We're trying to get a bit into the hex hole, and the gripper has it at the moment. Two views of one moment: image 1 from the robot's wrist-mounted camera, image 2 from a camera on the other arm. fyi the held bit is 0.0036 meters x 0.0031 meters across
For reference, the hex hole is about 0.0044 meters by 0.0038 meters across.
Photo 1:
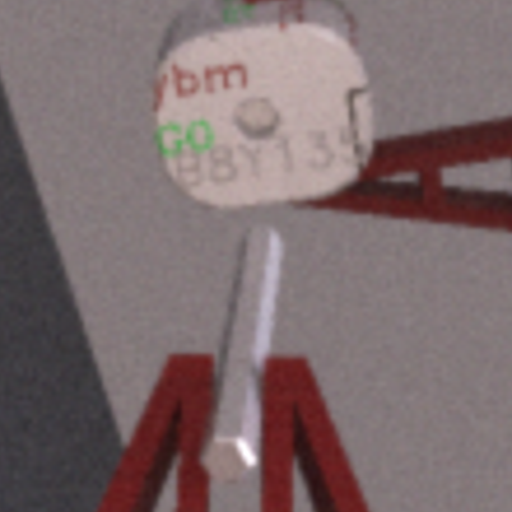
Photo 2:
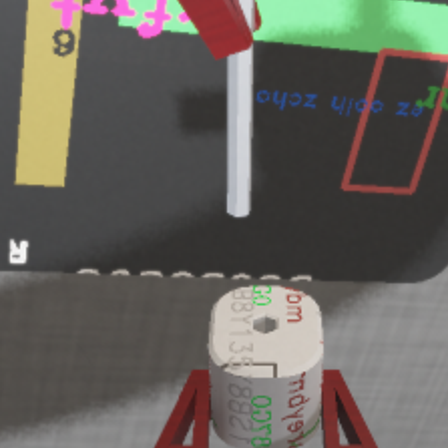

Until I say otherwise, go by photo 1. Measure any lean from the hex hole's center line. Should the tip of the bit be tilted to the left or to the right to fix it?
The tip should be tilted to the left.
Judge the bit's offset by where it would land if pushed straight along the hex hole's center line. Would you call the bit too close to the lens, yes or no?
No
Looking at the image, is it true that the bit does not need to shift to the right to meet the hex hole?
Yes
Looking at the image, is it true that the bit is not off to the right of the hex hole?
No
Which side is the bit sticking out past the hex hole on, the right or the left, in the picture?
right
